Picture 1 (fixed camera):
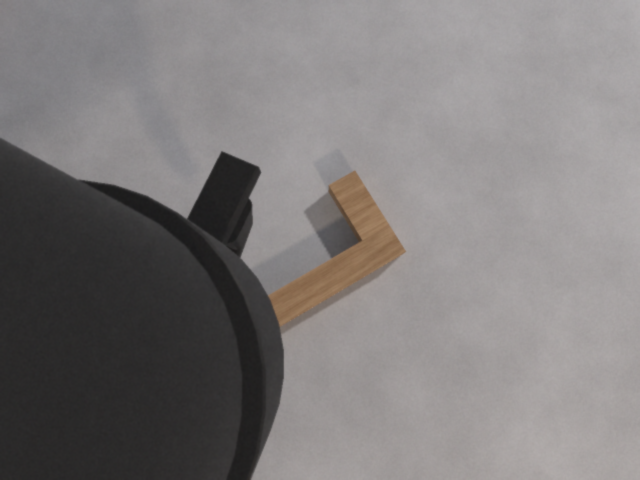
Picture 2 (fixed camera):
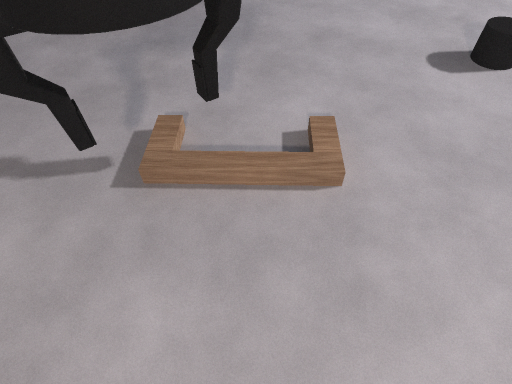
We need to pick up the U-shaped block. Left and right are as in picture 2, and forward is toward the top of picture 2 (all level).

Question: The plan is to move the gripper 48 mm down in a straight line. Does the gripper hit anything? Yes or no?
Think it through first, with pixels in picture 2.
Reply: Path of the gripper's tip: [151, 117] to [171, 179]
Height above the table: 42 mm to -7 mm
After 43 mm, a finger hits the table at [207, 149].
Answer: Yes
